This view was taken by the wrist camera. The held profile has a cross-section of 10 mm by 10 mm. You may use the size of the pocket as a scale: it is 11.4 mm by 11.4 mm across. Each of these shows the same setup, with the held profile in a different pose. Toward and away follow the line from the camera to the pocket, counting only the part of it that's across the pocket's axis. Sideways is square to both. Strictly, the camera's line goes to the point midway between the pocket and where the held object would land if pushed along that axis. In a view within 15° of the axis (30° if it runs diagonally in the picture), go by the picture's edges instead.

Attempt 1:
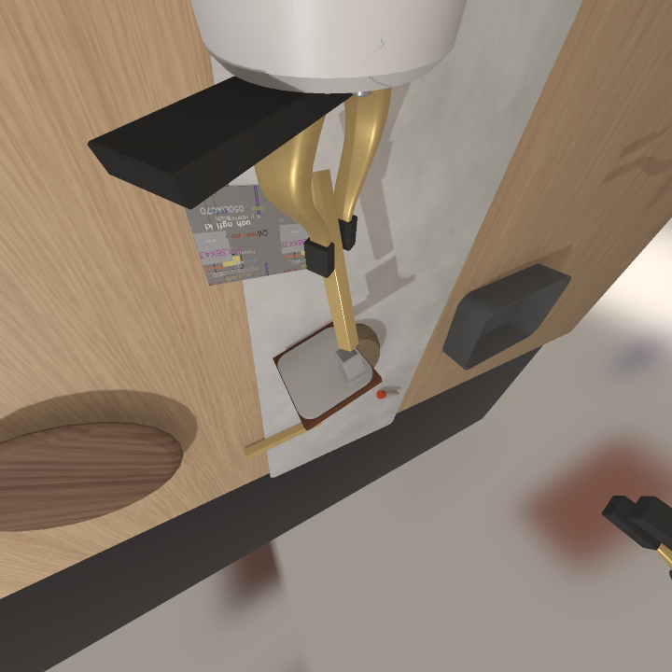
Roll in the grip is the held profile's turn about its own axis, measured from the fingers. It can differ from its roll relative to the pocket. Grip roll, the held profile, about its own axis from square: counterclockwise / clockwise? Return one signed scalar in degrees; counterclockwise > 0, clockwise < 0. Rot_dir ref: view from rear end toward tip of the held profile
1
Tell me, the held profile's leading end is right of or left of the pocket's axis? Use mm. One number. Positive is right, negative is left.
3.3
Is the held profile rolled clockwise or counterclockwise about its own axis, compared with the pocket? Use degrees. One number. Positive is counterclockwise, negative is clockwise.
30
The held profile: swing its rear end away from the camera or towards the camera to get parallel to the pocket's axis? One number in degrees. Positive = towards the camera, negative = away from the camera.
16
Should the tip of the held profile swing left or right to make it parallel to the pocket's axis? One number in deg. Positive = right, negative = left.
9
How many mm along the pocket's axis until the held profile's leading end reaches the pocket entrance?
7.1 mm

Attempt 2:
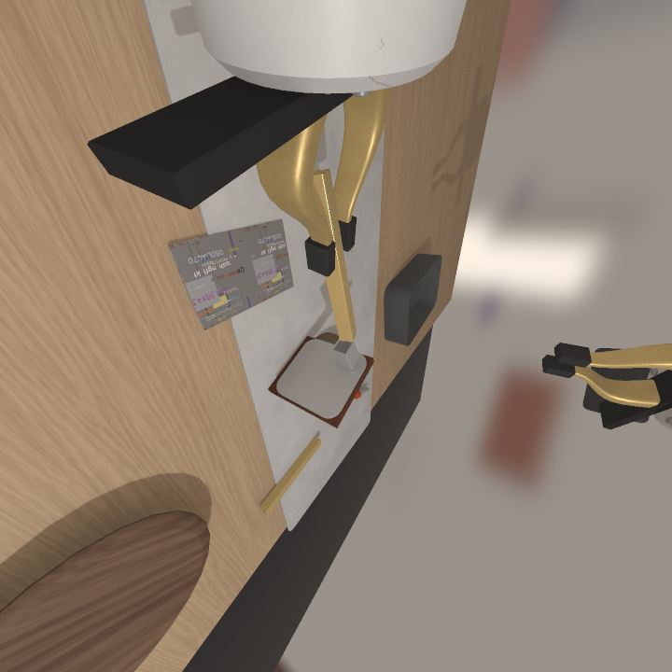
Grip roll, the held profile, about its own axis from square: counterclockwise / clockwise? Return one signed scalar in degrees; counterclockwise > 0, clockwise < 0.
16
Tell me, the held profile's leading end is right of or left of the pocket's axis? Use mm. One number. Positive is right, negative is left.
6.5
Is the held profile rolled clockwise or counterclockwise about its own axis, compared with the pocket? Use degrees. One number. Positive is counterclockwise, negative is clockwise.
16
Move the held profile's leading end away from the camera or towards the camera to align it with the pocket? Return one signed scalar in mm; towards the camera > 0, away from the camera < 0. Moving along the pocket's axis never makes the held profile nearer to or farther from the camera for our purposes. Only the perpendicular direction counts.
-12.7
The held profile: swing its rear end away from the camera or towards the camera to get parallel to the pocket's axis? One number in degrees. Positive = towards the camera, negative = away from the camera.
7
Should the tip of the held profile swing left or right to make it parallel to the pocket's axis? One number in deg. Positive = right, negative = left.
8
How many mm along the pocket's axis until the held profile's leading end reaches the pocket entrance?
23.4 mm

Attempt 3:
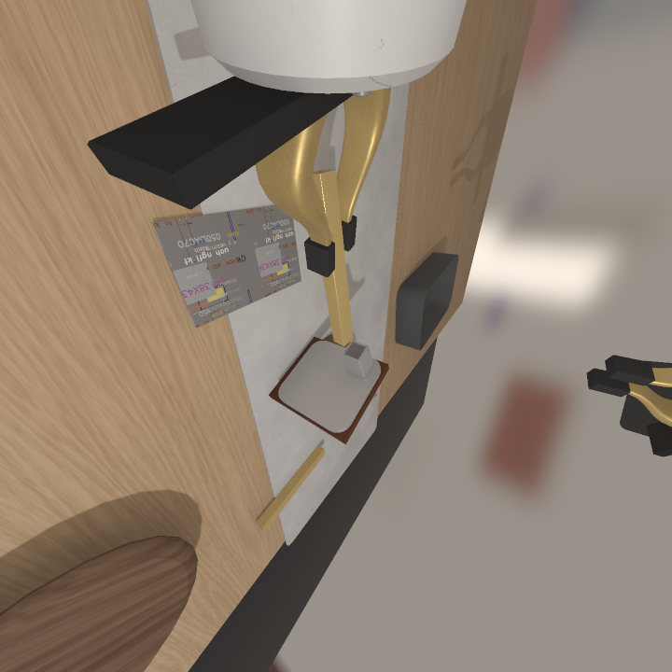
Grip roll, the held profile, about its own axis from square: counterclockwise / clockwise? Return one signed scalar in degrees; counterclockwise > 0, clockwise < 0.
-11
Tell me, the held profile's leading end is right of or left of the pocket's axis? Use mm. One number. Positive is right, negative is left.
-4.9
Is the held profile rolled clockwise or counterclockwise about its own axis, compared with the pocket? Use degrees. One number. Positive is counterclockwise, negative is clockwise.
-9
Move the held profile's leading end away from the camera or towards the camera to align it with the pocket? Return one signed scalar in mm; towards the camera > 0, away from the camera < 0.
5.0
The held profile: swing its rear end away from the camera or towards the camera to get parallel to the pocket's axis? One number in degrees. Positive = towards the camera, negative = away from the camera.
8
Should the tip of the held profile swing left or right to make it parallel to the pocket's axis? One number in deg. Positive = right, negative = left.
10
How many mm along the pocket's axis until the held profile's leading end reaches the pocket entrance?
9.3 mm

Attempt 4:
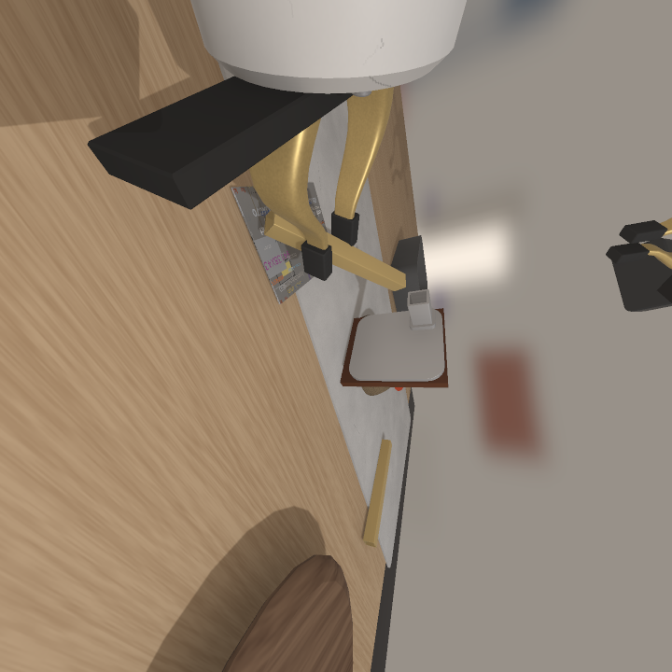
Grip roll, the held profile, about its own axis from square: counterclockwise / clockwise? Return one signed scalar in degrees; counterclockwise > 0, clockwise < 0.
9
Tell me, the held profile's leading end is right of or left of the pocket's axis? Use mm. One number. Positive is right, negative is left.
-9.8
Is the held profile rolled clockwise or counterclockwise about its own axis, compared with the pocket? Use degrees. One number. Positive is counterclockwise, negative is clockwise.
-5
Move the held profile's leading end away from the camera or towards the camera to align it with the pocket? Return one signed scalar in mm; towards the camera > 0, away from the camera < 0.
4.2
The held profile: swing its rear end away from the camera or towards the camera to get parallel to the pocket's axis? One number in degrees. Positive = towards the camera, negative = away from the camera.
-21
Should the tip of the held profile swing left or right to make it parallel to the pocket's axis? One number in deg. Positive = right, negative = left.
-28
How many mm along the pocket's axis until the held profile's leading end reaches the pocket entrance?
14.0 mm

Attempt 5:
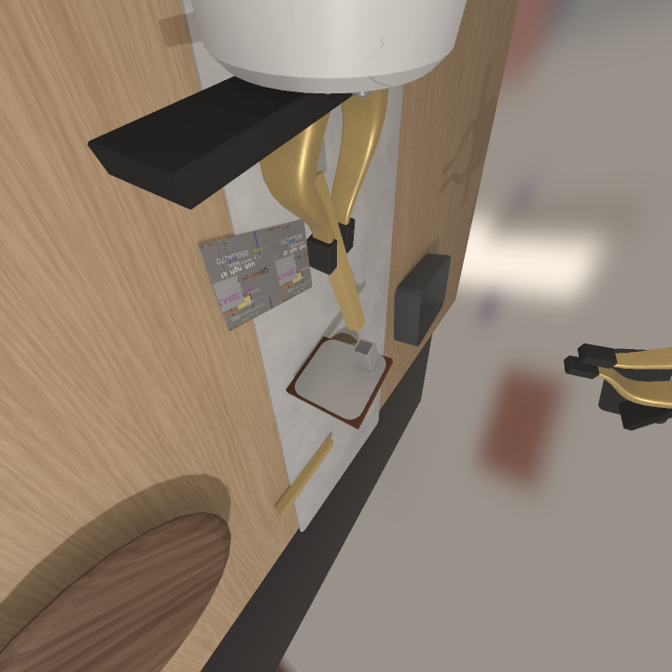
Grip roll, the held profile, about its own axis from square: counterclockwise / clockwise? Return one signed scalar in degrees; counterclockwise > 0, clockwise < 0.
0
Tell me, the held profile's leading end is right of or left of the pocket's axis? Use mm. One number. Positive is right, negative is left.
0.0
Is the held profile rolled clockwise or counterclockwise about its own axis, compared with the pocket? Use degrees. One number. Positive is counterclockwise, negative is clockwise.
0
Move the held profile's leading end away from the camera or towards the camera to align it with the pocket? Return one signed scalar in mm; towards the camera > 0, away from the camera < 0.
0.0
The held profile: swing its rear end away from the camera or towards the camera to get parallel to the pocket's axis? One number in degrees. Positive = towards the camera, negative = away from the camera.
0
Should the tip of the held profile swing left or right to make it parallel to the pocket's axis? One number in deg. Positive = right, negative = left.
0
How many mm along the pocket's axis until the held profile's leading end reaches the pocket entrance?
26.9 mm

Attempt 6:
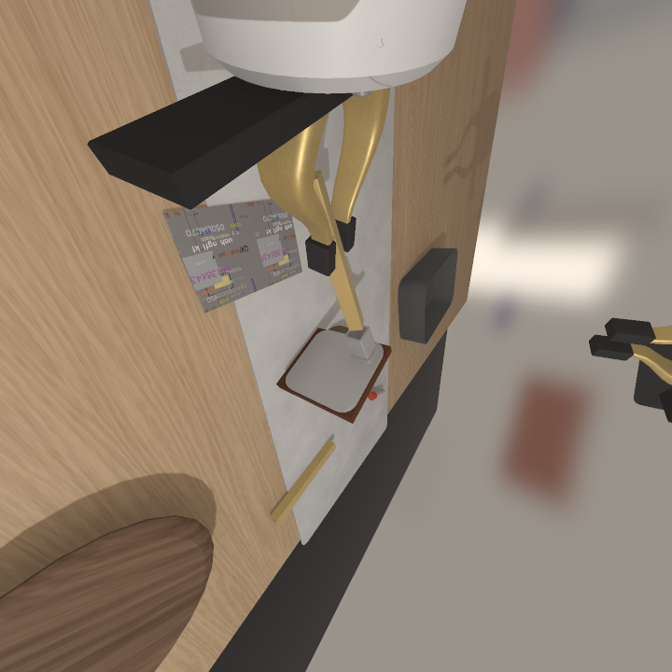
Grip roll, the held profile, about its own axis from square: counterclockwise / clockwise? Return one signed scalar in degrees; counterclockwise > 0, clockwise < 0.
24
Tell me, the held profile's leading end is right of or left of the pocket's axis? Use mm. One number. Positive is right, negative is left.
1.6
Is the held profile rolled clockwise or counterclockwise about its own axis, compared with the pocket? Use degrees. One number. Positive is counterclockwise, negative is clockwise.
24
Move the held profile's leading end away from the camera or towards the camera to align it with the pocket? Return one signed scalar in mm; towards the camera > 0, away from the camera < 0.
2.0
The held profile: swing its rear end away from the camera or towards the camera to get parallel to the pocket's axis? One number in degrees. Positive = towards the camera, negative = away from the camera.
-3
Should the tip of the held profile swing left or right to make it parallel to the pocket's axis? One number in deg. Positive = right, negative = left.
2
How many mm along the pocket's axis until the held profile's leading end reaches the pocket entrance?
4.7 mm

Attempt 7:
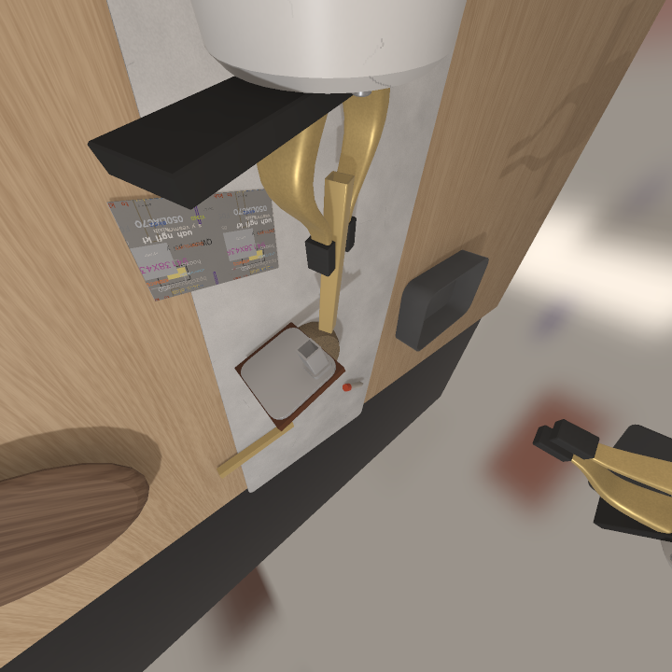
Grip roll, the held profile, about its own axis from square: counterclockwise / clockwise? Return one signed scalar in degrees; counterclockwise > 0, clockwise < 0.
11
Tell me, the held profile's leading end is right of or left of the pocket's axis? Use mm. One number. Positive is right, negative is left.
19.6
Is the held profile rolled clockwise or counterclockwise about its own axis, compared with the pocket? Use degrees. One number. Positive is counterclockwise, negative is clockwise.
29
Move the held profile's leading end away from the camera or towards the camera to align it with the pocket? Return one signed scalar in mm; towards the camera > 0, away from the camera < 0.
7.1
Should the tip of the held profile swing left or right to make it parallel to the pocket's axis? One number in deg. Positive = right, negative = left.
17
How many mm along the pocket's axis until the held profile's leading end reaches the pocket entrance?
4.1 mm
